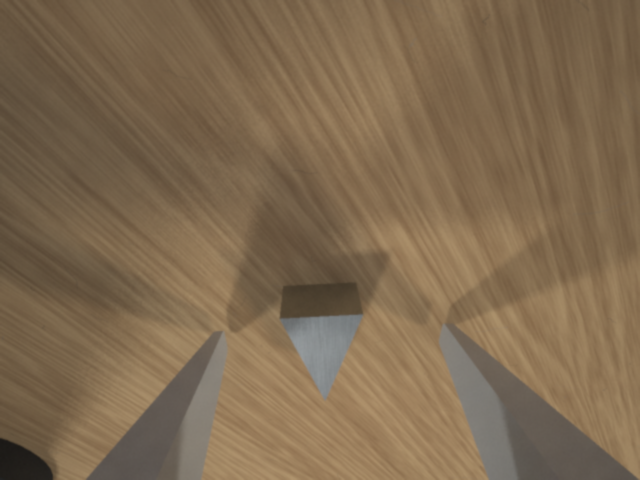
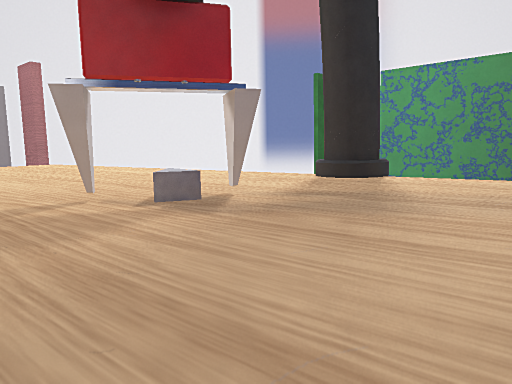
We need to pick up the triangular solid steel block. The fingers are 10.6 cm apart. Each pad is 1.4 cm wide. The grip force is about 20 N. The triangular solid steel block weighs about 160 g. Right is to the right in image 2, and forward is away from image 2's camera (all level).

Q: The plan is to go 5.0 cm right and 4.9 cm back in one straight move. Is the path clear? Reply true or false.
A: true
